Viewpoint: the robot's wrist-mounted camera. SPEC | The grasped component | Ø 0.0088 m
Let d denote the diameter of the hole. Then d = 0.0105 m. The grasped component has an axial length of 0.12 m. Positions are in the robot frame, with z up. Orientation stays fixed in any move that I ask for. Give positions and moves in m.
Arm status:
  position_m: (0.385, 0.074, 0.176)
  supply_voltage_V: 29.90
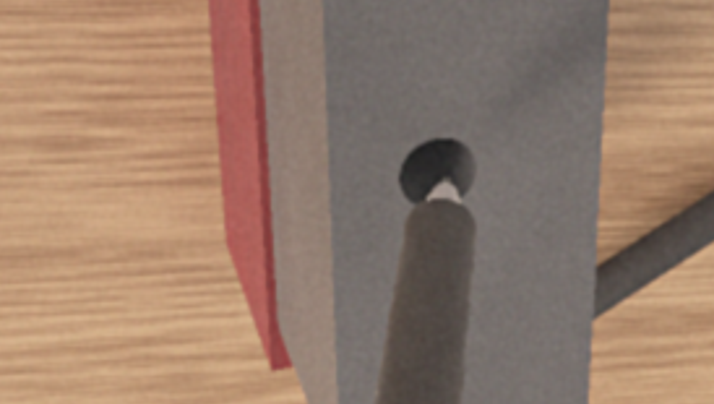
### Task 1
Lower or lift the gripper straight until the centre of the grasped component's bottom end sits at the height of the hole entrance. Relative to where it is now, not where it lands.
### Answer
(0.000, 0.000, -0.006)
